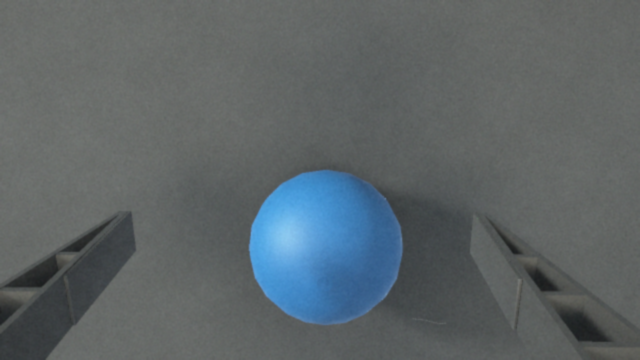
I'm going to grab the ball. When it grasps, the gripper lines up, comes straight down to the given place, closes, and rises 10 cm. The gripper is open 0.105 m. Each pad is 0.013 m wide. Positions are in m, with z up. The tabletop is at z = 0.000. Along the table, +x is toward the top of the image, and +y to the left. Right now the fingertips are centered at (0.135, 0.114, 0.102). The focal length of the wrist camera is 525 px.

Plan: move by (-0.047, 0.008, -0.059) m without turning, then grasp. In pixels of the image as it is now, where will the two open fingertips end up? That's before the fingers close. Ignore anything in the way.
(174, 272) and (409, 274)

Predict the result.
It's held firmly, and lifts cleanly.

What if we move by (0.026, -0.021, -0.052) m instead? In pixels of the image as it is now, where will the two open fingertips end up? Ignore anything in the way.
(228, 117) and (499, 117)

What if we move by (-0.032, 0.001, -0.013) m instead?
(153, 299) and (450, 302)

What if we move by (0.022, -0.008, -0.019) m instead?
(170, 146) and (487, 147)

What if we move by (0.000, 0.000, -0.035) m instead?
(167, 193) and (448, 194)
